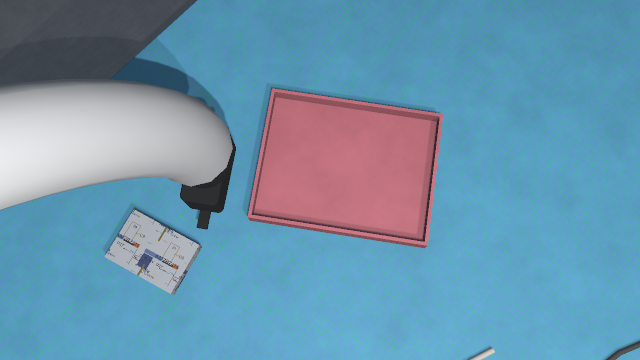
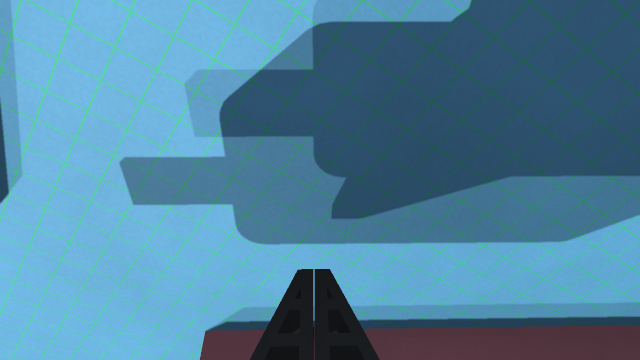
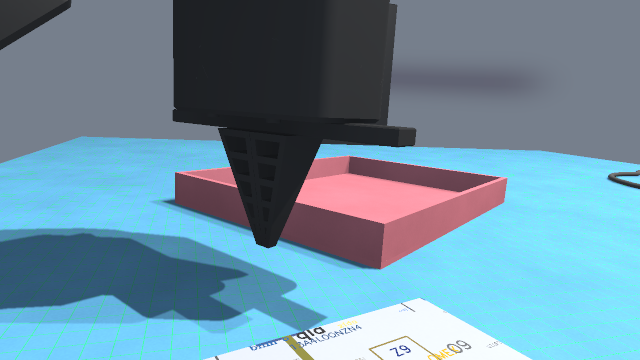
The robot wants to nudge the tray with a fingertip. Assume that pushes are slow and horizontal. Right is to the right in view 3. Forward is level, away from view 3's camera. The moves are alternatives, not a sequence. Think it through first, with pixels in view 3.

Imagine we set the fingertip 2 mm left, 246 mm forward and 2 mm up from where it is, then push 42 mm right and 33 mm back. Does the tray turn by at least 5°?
Center of mass: [357, 196]
Path: [295, 163] to [337, 170]
Looking along the push, its line passes 41 mm left of the center of mass.
Pushing on the left turns it clockwise.
Answer: Yes.

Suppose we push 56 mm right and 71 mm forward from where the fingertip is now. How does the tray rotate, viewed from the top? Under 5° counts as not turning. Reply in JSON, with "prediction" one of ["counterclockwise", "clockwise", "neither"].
Center of mass: [357, 196]
Path: [266, 245] to [375, 211]
Looking along the push, its line passes 51 mm right of the center of mass.
Pushing on the right turns it counterclockwise.
Answer: {"prediction": "counterclockwise"}

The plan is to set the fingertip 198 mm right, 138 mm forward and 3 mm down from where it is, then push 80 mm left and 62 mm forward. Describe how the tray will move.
Center of mass: [357, 196]
Path: [546, 203] to [422, 183]
Looking along the push, its line passes 79 mm right of the center of mass.
Pushing on the right turns it counterclockwise.
Answer: It slides, and turns counterclockwise by about 20° (seen from above).

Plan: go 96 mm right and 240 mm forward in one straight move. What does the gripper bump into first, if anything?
Path of the gripper's tip: [266, 245] to [391, 171]
Height above the table: 13 mm to 13 mm
After 40 mm, a finger hits the tray at [301, 203].
Answer: The tray

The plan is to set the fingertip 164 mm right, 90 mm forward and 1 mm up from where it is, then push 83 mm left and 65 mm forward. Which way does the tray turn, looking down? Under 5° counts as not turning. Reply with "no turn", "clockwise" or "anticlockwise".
Center of mass: [357, 196]
Path: [536, 212] to [392, 186]
Looking along the push, its line passes 21 mm right of the center of mass.
Pushing on the right turns it counterclockwise.
Answer: anticlockwise

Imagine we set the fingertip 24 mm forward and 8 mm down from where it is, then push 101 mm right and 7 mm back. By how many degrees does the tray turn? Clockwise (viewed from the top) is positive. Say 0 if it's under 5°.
Center of mass: [357, 196]
Path: [272, 243] to [483, 260]
Looking along the push, its line passes 129 mm right of the center of mass.
Pushing on the right turns it counterclockwise.
Answer: -16

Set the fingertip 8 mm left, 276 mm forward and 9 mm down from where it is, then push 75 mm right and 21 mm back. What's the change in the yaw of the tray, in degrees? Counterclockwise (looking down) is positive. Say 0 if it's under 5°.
Center of mass: [357, 196]
Path: [290, 169] to [360, 176]
Looking along the push, its line passes 105 mm left of the center of mass.
Pushing on the left turns it clockwise.
Answer: -14

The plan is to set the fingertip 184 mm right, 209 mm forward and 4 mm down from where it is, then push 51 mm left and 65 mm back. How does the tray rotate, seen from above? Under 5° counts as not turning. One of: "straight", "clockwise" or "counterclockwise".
Center of mass: [357, 196]
Path: [489, 186] to [458, 198]
Looking along the push, its line passes 66 mm left of the center of mass.
Pushing on the left turns it clockwise.
Answer: clockwise
